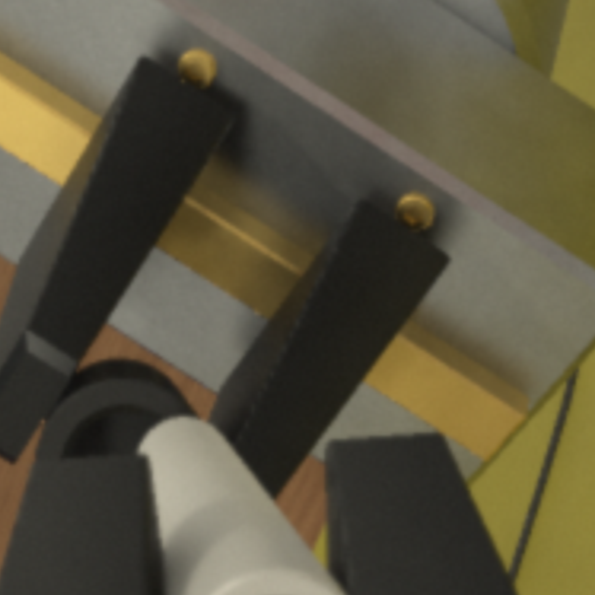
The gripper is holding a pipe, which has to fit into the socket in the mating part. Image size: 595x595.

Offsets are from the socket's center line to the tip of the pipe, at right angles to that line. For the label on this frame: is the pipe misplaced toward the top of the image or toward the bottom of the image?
Top

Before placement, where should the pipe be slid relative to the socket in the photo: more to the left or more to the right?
It should be slid more to the left.
